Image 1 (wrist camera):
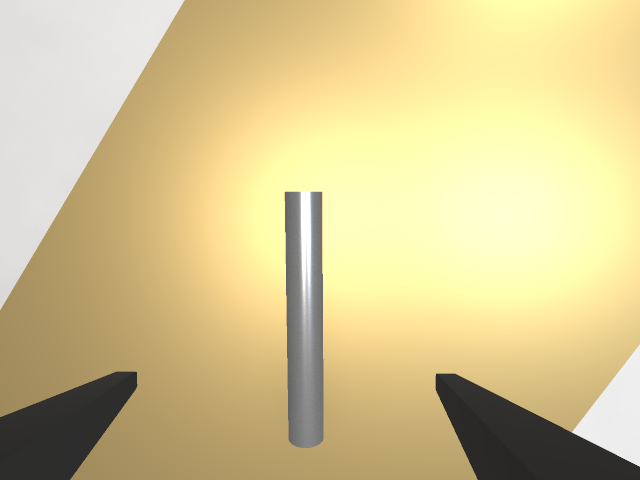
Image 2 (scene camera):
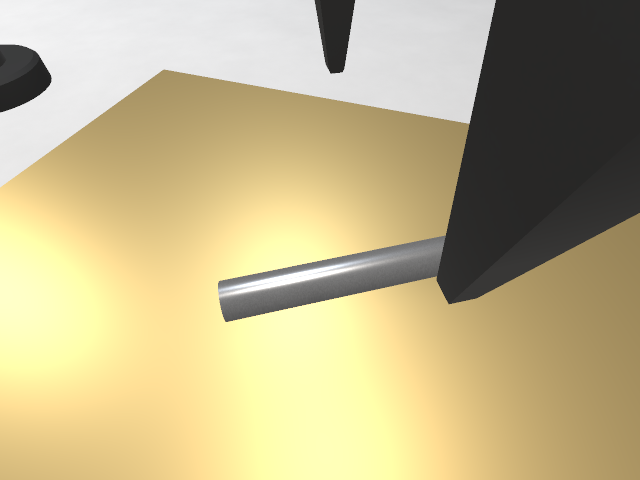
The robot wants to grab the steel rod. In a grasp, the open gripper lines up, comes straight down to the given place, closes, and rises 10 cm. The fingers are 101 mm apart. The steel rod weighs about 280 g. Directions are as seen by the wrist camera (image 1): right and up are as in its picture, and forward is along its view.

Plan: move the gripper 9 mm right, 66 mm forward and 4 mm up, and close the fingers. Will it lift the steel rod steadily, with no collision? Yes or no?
No

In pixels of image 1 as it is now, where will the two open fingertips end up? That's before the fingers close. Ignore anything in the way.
[214, 325] and [416, 326]

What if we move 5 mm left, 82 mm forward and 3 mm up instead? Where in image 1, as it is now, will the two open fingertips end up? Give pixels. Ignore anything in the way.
[196, 322] and [383, 323]

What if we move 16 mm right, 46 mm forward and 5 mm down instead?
[217, 356] and [441, 357]

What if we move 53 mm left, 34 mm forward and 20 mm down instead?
[46, 398] and [286, 399]
